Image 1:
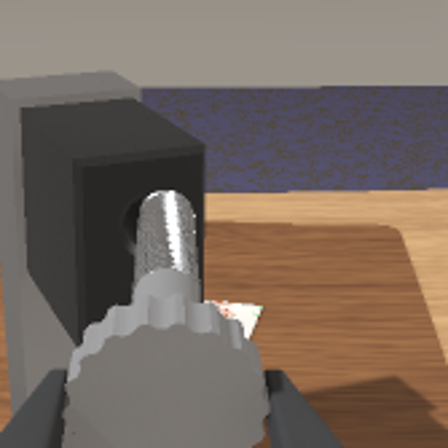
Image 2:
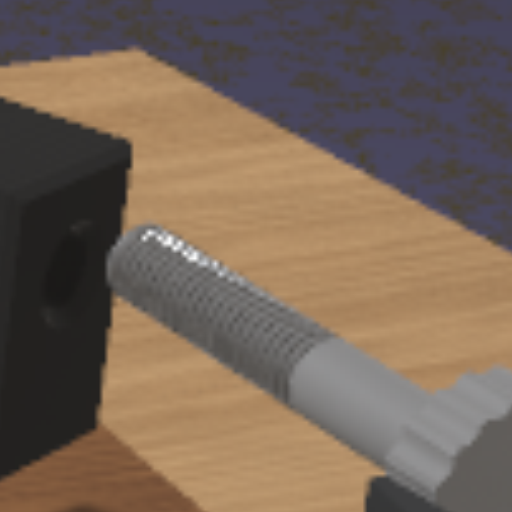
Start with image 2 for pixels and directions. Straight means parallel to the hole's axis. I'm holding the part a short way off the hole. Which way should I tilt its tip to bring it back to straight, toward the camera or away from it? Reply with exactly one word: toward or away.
toward

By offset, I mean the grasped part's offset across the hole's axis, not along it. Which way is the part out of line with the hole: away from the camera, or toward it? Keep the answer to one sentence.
It is out of line toward the camera.

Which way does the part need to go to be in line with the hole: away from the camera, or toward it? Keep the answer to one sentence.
It needs to go away from the camera.

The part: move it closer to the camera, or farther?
Farther

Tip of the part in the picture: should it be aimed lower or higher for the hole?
lower

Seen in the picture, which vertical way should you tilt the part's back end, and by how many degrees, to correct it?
Up, 9.3°

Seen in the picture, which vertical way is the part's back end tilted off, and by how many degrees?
Down, 9.3°

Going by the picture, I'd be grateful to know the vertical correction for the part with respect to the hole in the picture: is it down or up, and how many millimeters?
Down, 5 mm
